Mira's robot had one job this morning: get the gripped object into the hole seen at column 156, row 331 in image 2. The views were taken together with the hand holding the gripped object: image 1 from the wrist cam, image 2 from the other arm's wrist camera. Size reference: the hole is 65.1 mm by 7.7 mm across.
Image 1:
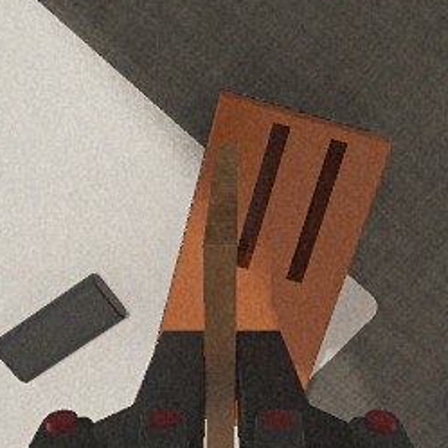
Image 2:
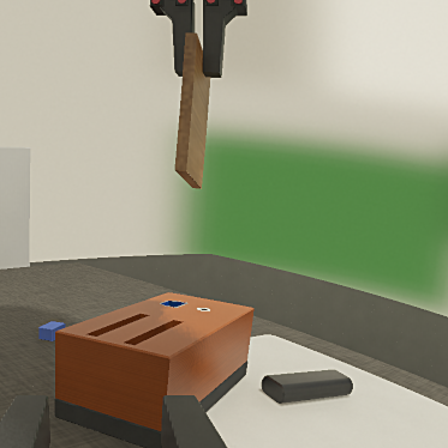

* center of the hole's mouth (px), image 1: (260, 199)
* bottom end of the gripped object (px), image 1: (227, 247)
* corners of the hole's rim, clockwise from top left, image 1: (273, 122), (290, 127), (248, 269), (232, 265)
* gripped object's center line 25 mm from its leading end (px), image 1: (225, 282)
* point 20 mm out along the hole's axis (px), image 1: (262, 208)
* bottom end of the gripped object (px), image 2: (189, 180)
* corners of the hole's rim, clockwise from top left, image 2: (122, 342), (173, 319), (183, 321), (134, 345)
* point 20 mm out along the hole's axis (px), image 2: (158, 299)
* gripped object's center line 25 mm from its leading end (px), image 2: (193, 138)
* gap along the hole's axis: 91.9 mm
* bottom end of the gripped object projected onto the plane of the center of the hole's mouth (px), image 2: (179, 335)
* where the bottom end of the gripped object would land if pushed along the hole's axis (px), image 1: (226, 192)
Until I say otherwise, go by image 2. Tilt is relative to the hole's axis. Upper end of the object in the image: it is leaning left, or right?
right
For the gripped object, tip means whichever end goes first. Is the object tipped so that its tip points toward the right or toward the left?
Its tip points toward the left.
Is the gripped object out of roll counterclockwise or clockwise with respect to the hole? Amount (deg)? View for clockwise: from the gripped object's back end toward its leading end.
15° counterclockwise
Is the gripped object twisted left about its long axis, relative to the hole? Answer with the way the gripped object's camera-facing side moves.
no
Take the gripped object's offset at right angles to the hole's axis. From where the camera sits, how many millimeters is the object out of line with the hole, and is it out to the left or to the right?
14.2 mm, to the right
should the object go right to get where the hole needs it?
no
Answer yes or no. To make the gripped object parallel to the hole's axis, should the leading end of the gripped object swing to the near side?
no
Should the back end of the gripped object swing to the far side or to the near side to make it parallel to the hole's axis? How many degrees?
6° to the near side
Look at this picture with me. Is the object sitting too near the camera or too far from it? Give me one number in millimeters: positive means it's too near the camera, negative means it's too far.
+5.4 mm
